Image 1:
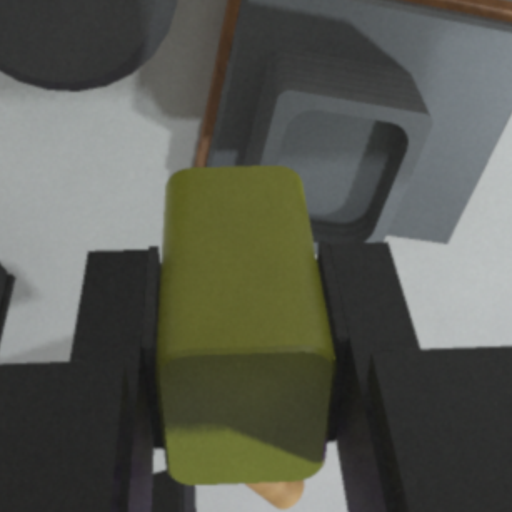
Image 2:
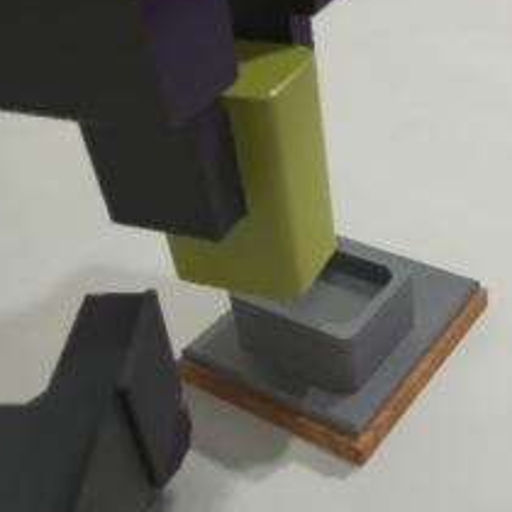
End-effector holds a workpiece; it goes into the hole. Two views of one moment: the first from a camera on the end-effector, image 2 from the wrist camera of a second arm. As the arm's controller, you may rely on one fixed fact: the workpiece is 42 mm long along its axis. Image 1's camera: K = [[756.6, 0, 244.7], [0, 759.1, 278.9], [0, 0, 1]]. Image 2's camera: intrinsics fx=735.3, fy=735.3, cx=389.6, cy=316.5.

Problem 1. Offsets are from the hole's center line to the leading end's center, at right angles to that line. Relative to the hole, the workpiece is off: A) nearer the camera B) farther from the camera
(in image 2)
A
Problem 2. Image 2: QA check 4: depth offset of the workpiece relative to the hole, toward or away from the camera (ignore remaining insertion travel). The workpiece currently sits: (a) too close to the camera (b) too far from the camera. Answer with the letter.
a
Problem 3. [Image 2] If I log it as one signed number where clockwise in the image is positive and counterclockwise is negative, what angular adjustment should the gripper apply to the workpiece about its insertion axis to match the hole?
12°
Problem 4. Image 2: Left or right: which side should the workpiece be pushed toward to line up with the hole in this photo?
right
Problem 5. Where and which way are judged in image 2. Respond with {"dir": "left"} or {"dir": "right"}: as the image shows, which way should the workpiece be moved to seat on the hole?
{"dir": "right"}
